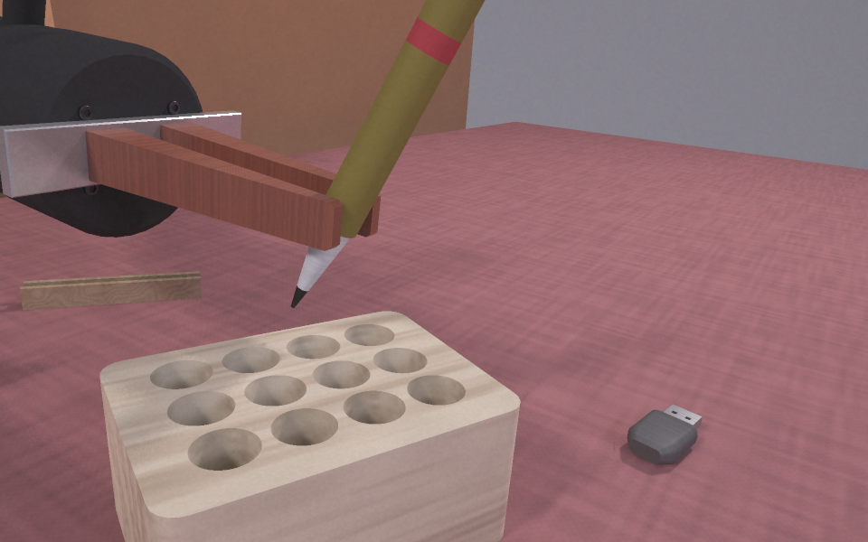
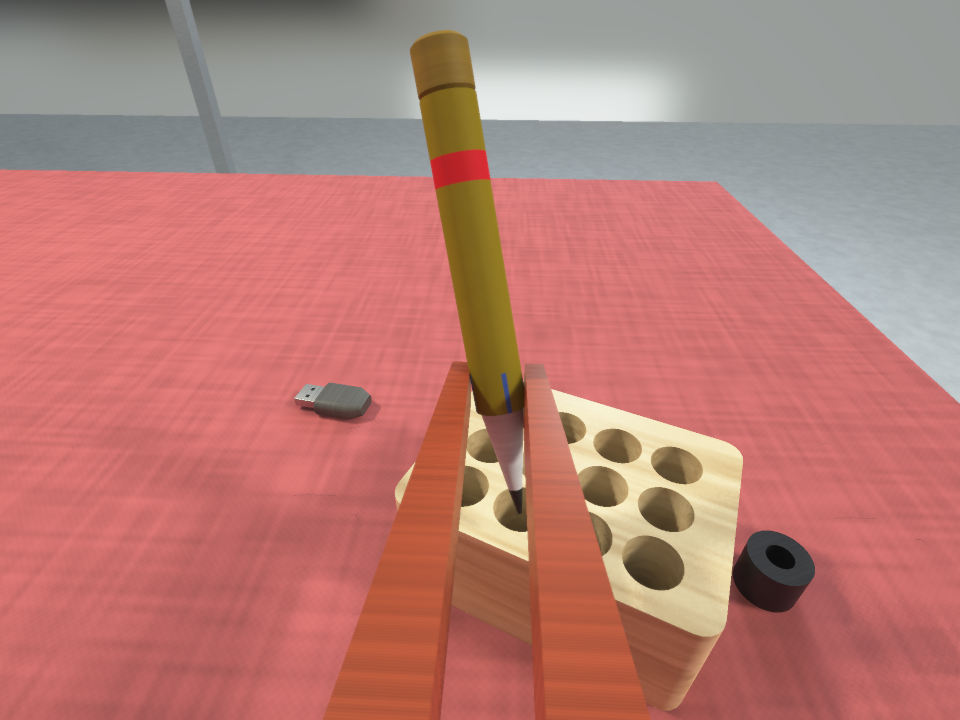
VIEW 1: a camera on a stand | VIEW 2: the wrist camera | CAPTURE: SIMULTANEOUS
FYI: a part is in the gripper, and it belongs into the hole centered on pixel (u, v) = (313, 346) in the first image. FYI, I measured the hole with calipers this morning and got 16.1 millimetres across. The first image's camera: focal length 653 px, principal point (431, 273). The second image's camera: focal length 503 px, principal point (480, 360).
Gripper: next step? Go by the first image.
Swing the part's back end 24 degrees to the left and 8 degrees further from the camera, pivoting on its lower end. Shift the part 6.2 mm to the right and 6.9 mm nearer to the camera. Then push it straight in.
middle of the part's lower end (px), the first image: (292, 306)
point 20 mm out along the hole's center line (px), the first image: (313, 285)
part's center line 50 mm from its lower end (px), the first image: (367, 166)
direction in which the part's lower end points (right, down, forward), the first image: [-0.49, 0.80, 0.34]
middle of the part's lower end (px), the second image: (519, 512)
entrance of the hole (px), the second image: (520, 508)
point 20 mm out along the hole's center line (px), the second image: (523, 461)
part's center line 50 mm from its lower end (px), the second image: (488, 331)
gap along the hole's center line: 10.2 mm
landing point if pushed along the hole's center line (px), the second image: (517, 535)
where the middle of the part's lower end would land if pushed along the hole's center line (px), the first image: (292, 336)
